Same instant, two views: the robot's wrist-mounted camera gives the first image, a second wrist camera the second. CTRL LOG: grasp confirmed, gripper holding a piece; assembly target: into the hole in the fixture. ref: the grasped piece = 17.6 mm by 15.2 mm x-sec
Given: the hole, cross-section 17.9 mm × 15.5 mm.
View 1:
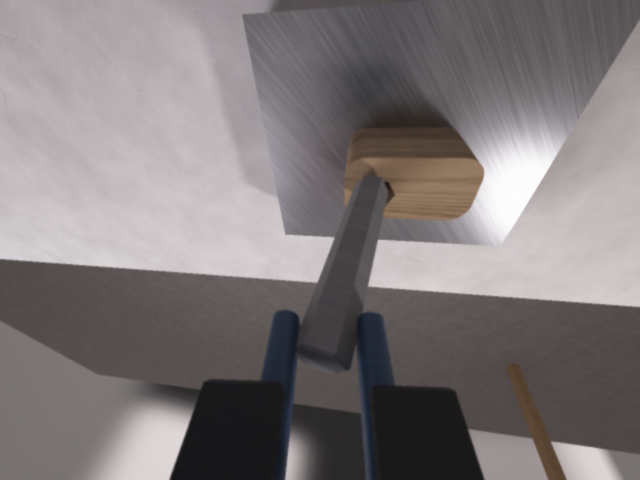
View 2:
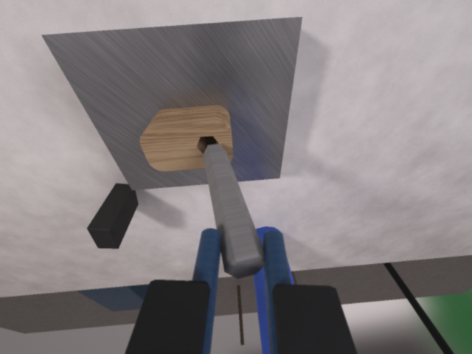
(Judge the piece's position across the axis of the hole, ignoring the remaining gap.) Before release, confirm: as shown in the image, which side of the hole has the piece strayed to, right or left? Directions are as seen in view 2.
Right
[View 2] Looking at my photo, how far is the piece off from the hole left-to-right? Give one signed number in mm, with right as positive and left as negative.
+5.1 mm
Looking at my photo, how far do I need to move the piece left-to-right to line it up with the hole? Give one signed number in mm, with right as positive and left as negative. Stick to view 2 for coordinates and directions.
-5.1 mm
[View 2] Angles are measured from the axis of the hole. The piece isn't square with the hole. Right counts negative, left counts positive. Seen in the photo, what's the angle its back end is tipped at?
-9°
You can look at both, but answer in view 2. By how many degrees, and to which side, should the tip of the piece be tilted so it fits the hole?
9° to the right
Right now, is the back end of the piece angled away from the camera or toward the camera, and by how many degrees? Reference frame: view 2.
Toward the camera, 4 degrees
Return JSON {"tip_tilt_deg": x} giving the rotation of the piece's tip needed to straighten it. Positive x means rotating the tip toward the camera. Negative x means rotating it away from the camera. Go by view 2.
{"tip_tilt_deg": 4}
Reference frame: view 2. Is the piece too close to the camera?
No.
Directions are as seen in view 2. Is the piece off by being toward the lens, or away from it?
Away from the lens, 4.3 mm.
